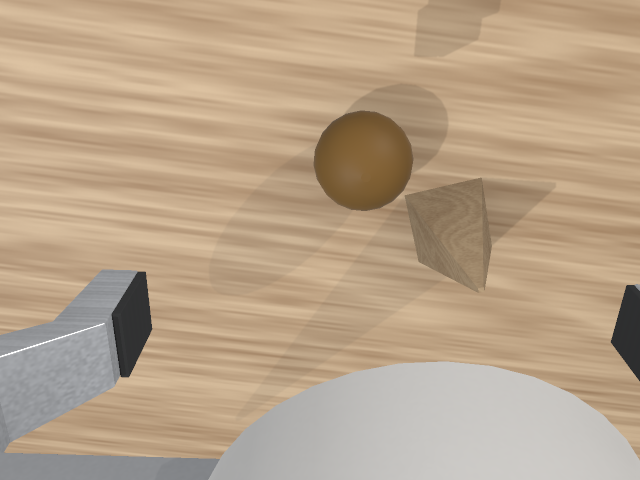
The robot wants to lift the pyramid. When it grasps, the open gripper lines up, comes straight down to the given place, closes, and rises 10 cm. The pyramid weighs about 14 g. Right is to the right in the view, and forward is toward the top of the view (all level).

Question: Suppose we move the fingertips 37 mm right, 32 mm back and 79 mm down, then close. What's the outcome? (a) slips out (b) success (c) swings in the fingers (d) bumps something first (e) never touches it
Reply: b

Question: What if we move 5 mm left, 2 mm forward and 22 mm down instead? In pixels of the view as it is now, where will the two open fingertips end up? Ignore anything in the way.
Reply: (152, 247) and (559, 258)

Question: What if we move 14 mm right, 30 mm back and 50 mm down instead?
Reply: (249, 301) and (572, 310)
